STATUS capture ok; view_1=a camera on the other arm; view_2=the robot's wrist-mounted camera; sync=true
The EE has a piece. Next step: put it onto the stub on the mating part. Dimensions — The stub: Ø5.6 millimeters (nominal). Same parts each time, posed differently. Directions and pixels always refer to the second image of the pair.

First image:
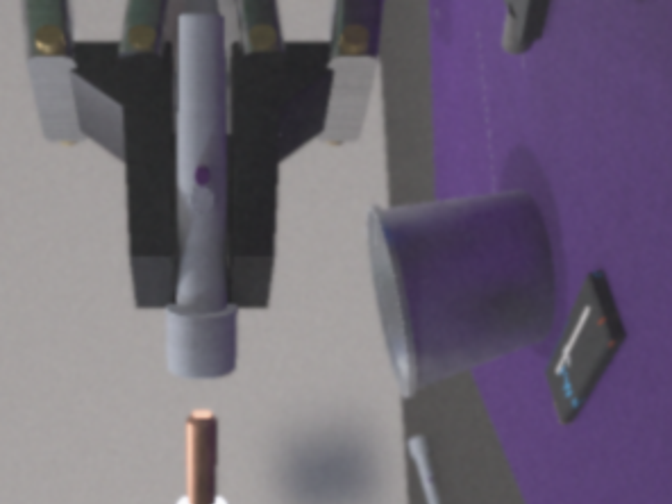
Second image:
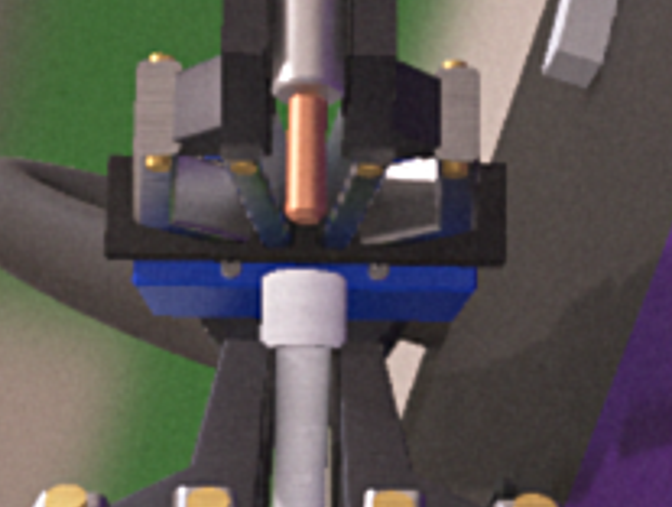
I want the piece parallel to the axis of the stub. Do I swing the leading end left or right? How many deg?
0.0°
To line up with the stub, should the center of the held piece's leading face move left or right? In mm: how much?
0 mm

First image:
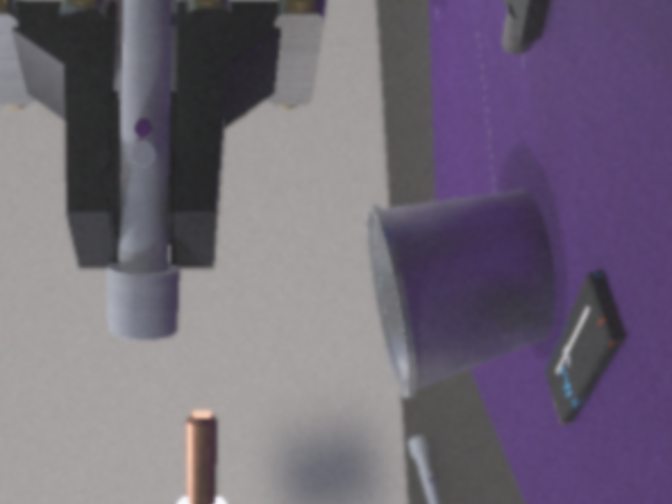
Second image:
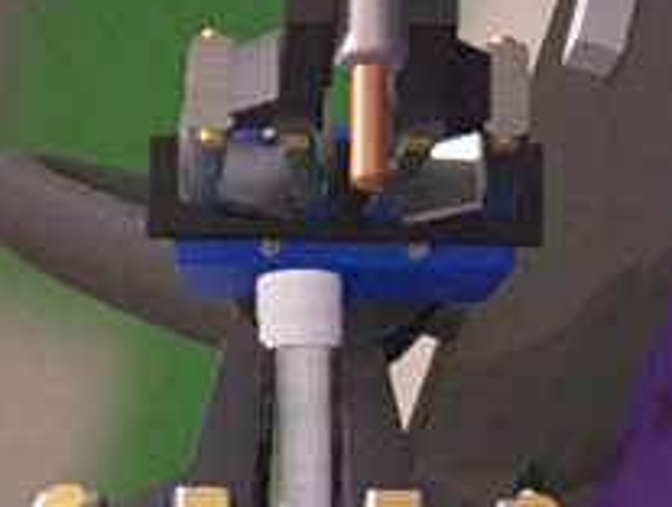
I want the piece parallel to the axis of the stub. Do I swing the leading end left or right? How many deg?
Right, 3.0°
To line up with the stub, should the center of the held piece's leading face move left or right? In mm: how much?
Right, 10 mm

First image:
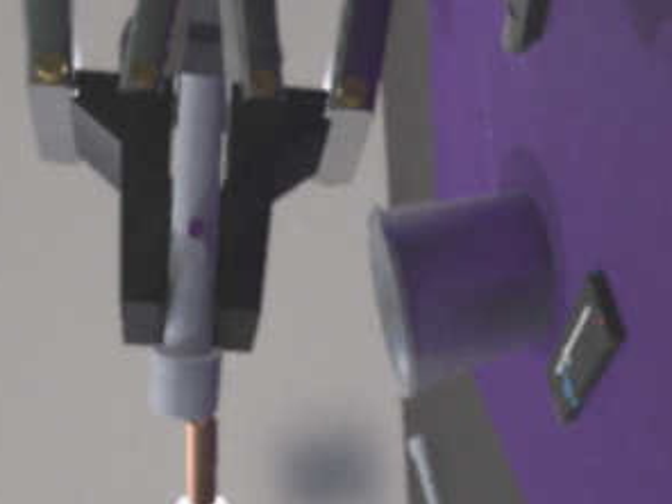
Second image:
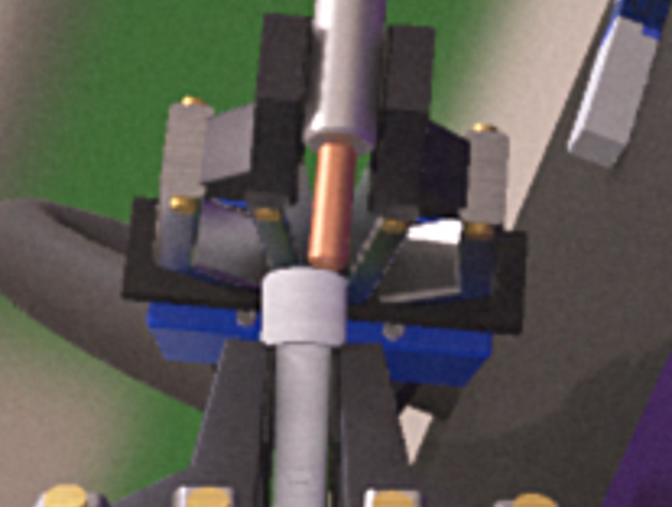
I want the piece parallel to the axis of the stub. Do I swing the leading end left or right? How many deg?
Right, 3.9°
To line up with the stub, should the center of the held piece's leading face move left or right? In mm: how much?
Right, 3 mm

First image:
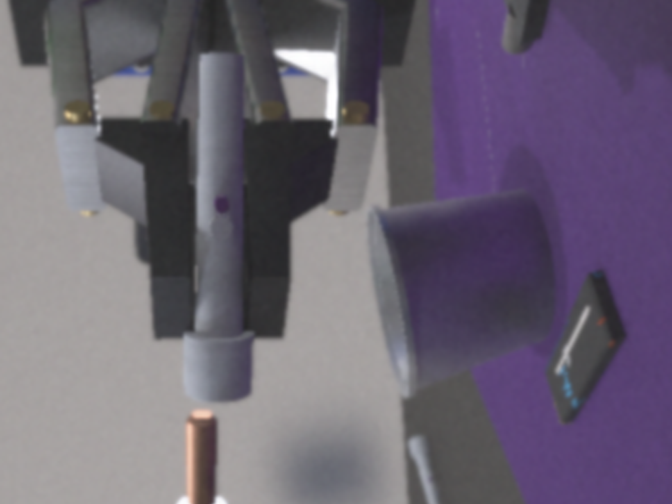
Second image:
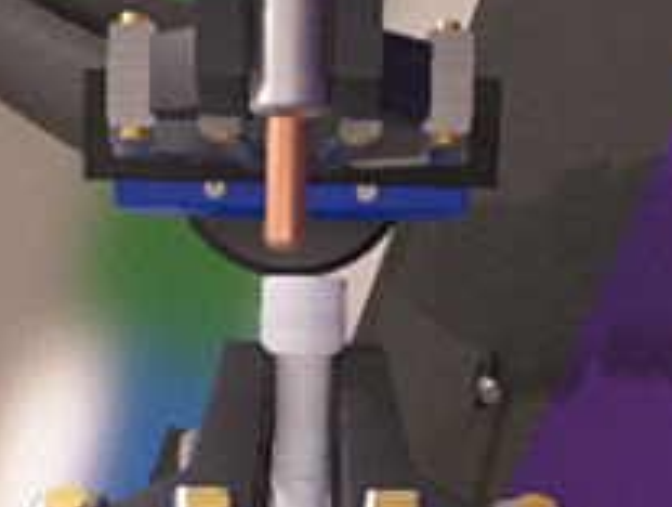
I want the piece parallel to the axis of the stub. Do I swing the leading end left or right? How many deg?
0.0°
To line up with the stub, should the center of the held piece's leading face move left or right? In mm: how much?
Left, 3 mm

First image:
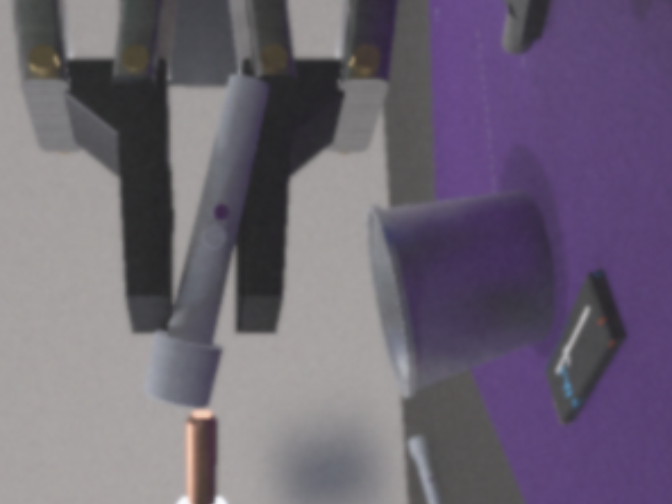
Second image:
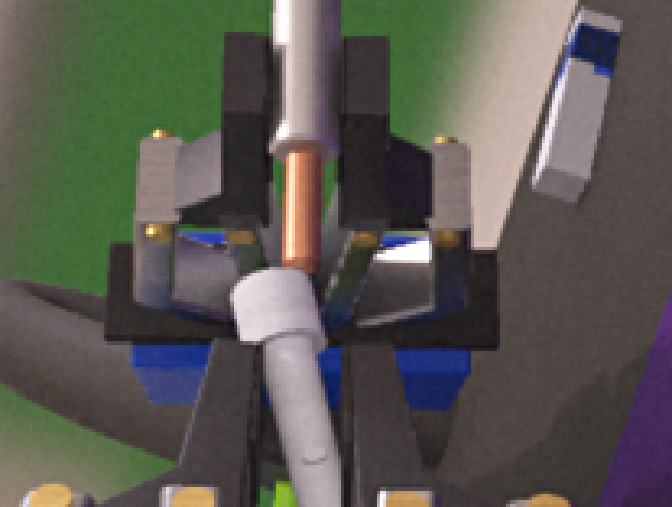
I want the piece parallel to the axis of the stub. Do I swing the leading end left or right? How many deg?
Right, 13.6°
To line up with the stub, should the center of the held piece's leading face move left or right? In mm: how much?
Right, 4 mm

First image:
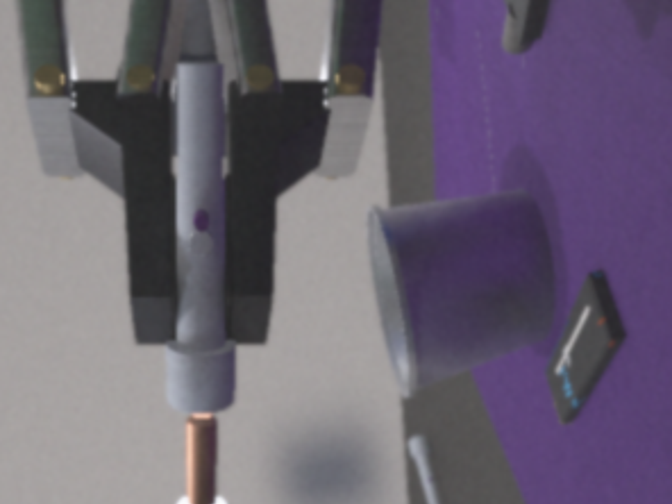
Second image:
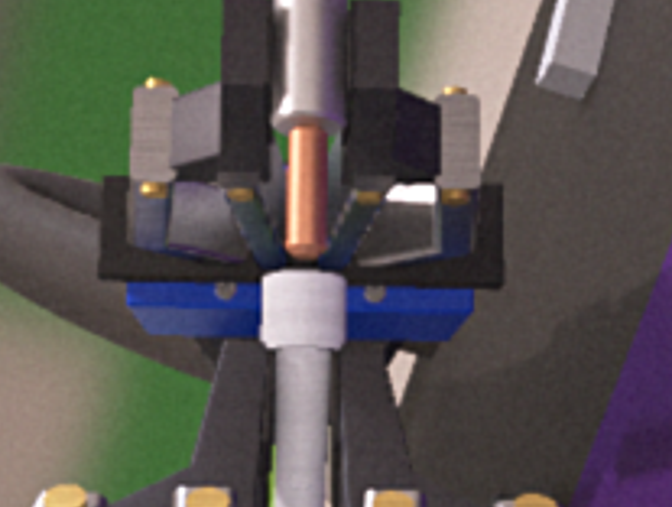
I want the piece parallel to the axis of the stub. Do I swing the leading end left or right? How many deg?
Left, 0.1°
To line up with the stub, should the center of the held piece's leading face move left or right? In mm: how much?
0 mm
